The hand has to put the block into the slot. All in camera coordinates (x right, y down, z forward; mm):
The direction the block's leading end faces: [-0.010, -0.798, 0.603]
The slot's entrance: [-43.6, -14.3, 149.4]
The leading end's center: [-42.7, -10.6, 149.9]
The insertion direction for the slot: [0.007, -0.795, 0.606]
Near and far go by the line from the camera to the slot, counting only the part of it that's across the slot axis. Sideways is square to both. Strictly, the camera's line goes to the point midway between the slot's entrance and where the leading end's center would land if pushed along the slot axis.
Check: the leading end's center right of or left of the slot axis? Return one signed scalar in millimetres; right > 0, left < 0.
2

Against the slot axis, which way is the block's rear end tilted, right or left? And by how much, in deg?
right, 1°

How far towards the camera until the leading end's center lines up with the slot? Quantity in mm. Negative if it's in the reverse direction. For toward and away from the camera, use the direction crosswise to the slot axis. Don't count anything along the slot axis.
2
